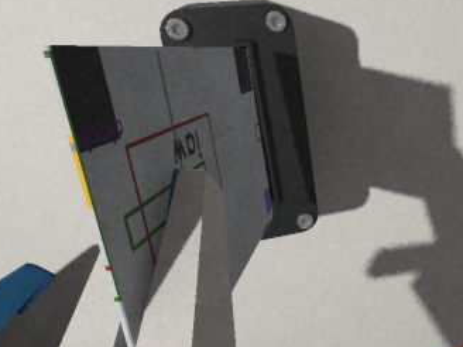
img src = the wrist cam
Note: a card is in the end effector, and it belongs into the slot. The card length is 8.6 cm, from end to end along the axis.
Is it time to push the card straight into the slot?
No. Tilt the card's rear end 14 deg to the right and 8 deg further from the camera, pivoting on its tip. Move the card 2 mm further from the camera. Then slide it straight in.
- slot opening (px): (258, 129)
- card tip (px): (259, 136)
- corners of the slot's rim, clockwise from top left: (240, 48), (247, 47), (274, 199), (268, 200)
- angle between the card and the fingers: 47 deg
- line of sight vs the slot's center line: 17 deg
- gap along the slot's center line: 12 mm
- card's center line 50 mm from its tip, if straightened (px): (270, 207)
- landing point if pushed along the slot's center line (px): (258, 125)
